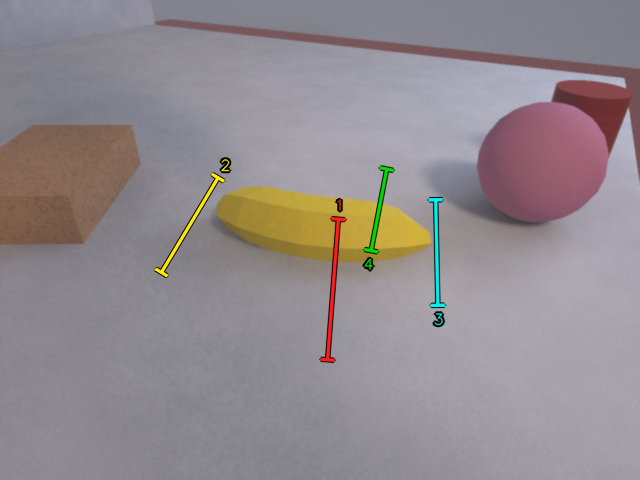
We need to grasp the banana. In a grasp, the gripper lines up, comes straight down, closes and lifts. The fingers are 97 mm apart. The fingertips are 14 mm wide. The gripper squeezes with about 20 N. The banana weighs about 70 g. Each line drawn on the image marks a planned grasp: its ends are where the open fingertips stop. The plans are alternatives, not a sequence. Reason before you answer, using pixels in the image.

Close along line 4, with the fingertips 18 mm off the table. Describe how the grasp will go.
Open fingertips: (371, 250) and (386, 169)
Way in: clear.
The fingers overlap it by 11 mm from their tips.
They meet a corner or a slope.
That's too steep for friction to hold.
Answer: It slips out of the fingers as they lift.

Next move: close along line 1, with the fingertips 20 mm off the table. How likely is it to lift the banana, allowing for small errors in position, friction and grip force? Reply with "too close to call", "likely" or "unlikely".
Open fingertips: (327, 359) and (338, 219)
Way in: a finger hits the banana at (328, 202).
Answer: unlikely
